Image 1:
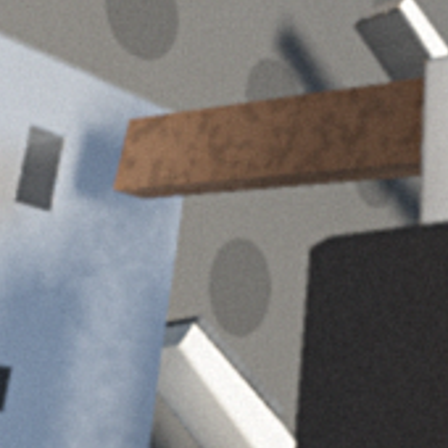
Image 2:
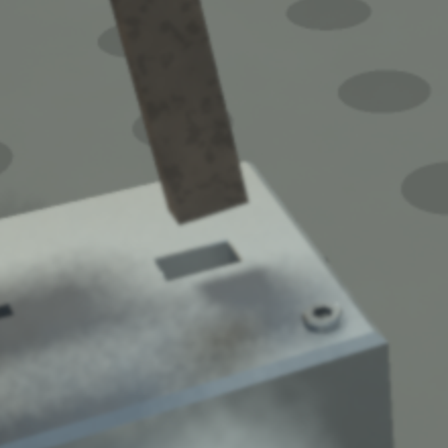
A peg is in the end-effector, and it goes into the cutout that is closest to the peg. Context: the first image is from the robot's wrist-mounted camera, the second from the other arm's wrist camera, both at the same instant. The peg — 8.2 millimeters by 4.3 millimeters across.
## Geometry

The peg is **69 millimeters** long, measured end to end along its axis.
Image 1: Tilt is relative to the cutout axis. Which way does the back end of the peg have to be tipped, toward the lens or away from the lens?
Away from the lens
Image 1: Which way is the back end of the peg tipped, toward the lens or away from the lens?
Toward the lens
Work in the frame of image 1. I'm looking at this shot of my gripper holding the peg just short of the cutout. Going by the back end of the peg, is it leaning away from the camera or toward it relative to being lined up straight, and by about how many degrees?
Toward the camera, 6°
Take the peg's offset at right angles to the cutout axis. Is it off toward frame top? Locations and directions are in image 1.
No
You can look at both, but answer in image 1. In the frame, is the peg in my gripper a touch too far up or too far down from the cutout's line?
down
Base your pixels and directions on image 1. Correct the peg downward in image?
No
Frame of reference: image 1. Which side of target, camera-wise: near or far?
Far.
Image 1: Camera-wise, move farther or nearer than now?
Nearer
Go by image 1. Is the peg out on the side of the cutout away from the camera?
Yes
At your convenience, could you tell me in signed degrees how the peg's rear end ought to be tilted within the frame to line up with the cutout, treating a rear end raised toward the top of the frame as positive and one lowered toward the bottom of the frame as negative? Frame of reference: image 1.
+3°
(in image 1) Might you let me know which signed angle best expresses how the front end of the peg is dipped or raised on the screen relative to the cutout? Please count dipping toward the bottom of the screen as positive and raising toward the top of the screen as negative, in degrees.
-3°
